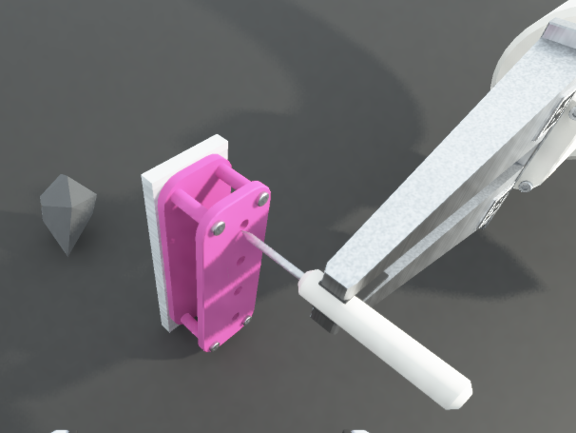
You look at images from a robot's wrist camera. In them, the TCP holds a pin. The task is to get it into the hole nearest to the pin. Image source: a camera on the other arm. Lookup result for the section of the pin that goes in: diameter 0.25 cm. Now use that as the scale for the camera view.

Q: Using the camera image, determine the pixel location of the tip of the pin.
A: [241, 230]

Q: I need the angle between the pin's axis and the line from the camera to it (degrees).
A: 62.5 degrees

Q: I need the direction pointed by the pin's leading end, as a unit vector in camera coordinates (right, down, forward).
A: [-0.67, -0.57, 0.46]

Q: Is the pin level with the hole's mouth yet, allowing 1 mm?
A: Yes

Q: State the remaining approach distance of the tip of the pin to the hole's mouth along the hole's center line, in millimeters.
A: 0.1 mm

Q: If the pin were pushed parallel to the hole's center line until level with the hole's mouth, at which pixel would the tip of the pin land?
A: [240, 230]

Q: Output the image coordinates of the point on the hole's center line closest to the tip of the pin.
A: [244, 225]
